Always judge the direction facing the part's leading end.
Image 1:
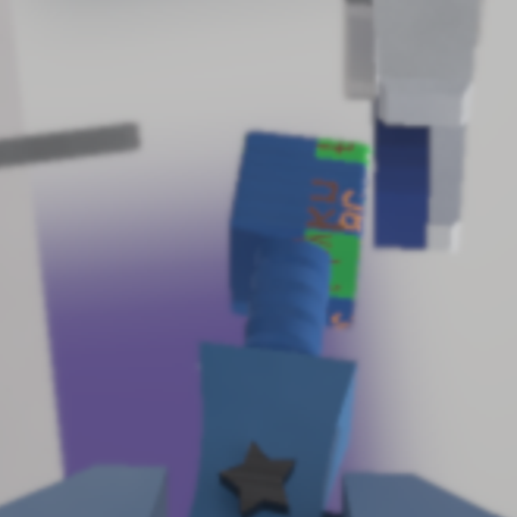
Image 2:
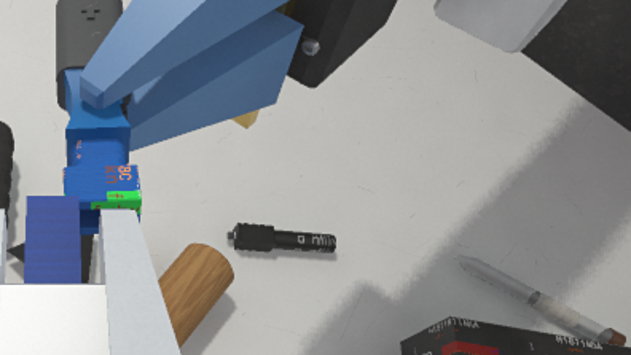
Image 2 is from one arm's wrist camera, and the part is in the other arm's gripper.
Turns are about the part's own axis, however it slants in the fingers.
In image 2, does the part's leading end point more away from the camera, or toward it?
Toward

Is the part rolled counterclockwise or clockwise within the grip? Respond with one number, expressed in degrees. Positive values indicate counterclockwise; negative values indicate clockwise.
0.0

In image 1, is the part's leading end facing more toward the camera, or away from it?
Away
